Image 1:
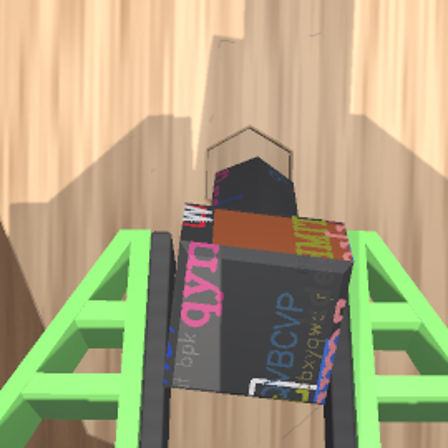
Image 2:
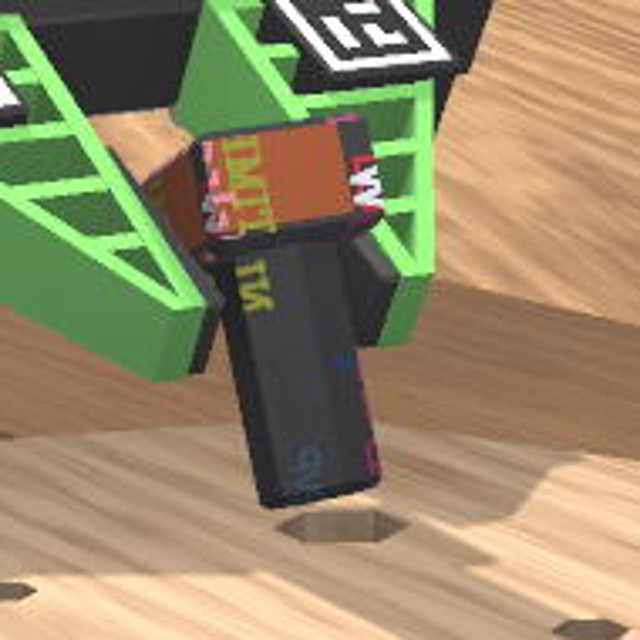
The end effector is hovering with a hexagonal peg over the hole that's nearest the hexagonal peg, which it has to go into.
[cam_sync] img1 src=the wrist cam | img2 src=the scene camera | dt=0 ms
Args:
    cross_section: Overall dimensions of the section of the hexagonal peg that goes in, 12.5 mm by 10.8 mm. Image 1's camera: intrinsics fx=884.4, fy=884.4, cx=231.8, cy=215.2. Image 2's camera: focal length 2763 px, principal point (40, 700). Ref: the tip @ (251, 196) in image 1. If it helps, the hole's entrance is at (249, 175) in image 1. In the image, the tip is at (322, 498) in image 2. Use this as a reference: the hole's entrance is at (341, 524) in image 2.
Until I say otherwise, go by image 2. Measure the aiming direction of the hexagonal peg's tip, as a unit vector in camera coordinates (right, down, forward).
[0.20, 0.98, 0.00]
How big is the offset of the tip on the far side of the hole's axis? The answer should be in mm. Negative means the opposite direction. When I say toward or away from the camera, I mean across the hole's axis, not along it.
2.3
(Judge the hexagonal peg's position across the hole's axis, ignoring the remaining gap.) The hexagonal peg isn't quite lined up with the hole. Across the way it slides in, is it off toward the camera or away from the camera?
away
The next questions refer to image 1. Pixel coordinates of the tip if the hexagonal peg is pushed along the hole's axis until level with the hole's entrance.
(250, 195)
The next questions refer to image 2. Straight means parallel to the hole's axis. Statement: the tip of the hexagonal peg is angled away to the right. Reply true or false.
true
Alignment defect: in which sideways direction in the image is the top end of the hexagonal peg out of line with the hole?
Left
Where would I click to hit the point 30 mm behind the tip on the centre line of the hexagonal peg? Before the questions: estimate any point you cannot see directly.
(261, 202)
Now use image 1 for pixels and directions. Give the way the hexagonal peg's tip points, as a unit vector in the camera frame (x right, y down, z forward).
[0.01, -0.40, 0.91]
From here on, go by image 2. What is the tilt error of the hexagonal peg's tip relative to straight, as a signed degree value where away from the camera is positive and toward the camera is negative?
-19°
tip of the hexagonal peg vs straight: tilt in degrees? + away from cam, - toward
-19°
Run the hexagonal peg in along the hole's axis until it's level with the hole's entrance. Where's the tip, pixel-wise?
(322, 518)
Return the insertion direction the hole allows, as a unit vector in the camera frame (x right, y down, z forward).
[0.05, 0.94, 0.34]
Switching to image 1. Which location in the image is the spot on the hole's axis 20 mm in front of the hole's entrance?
(253, 175)
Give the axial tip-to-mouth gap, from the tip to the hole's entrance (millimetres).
2.0 mm
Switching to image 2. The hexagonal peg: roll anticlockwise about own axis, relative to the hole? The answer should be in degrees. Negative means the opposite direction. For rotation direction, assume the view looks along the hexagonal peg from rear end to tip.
-6
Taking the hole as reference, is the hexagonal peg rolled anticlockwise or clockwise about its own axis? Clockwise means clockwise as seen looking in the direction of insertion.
Clockwise
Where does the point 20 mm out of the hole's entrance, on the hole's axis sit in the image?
(337, 324)
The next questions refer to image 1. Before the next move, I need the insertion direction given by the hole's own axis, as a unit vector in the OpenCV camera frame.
[-0.01, -0.05, 1.00]
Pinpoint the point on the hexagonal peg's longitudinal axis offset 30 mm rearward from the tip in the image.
(254, 302)
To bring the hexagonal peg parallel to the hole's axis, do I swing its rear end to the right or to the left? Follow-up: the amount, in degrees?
Right, 1°
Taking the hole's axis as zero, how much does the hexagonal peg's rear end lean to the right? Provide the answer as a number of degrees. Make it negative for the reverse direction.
-1
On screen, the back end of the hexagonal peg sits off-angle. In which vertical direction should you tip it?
Up
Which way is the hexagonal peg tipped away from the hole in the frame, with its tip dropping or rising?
rising
